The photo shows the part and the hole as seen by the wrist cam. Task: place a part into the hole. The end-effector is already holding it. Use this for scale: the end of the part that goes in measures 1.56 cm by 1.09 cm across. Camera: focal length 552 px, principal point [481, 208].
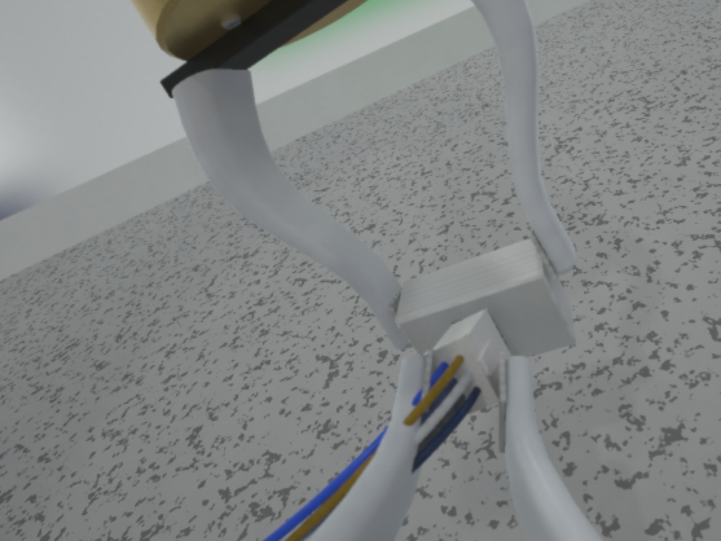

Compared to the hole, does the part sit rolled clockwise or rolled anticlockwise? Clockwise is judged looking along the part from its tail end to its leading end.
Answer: anticlockwise
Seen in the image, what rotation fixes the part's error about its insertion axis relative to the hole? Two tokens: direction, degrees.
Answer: clockwise 8
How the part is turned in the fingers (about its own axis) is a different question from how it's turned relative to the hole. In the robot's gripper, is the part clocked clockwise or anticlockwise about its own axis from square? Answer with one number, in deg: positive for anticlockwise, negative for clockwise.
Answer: 29
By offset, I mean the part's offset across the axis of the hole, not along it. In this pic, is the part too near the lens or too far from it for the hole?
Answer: Too near
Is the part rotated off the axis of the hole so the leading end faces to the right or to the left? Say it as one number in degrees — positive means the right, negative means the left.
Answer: 12
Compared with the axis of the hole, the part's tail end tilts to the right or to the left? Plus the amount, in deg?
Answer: 12 deg left
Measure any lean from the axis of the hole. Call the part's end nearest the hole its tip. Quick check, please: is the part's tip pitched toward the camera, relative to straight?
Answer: No
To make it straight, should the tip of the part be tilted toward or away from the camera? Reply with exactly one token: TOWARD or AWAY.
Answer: TOWARD
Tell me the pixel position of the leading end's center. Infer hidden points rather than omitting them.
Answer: [482, 341]
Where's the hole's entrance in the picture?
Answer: [481, 336]
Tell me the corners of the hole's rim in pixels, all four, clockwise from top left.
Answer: [451, 323], [488, 311], [510, 349], [474, 360]
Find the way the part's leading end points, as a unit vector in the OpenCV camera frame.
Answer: [0.22, -0.14, 0.97]
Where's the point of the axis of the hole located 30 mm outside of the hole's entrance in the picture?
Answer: [479, 428]
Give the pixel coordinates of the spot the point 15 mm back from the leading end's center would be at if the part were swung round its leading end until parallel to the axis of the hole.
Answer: [482, 385]
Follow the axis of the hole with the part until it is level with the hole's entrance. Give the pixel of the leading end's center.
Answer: [483, 328]
